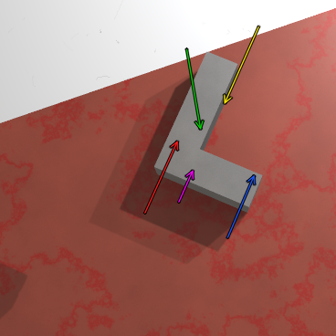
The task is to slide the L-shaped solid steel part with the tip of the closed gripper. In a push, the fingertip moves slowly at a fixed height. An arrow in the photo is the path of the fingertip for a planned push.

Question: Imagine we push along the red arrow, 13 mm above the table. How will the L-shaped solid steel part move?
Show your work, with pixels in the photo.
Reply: The push goes from (144, 213) to (177, 141).
In the photo, it goes mostly up.
The center of mass is at (206, 140).
The push's line passes left of the center of mass.
Pushing up, left of the center of mass, turns it clockwise.
Answer: It slides, and turns clockwise by about 20° (seen from above).
